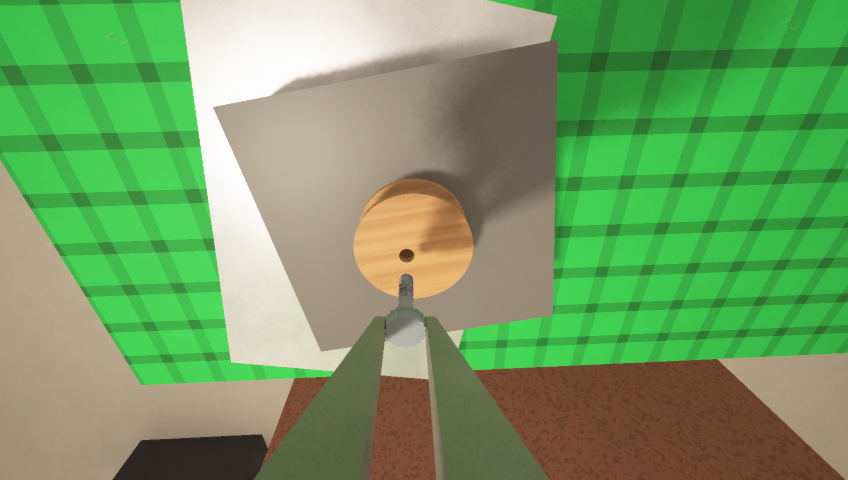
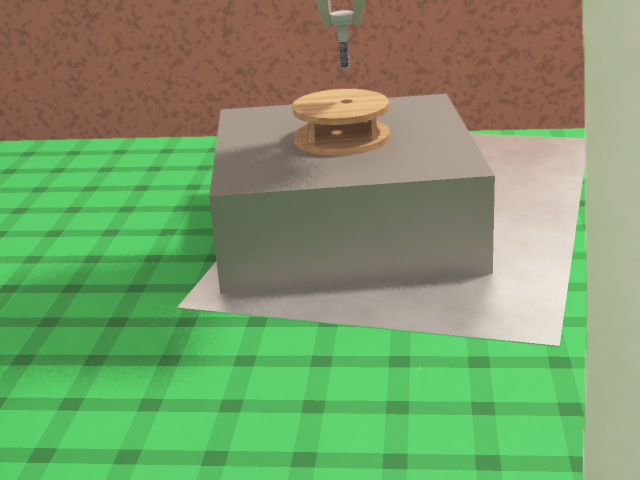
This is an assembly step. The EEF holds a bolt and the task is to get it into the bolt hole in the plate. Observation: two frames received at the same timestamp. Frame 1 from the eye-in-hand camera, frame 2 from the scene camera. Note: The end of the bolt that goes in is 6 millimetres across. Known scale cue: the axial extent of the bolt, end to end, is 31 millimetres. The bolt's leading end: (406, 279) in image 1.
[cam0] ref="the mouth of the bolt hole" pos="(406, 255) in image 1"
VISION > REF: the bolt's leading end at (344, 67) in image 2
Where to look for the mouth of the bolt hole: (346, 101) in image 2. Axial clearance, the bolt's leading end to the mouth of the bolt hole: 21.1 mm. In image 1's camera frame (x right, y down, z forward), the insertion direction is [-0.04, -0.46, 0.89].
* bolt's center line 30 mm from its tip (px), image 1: (405, 329)
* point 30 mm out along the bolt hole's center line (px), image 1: (406, 293)
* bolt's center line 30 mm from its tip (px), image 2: (342, 15)
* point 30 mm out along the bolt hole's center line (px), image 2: (344, 51)
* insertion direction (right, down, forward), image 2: [0.06, 0.90, 0.43]
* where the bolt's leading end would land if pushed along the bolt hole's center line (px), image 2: (346, 101)
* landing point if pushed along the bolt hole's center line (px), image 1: (406, 254)
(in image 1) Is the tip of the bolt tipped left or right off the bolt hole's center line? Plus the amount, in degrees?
0°
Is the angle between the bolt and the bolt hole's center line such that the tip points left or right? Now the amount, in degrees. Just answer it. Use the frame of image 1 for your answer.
0°
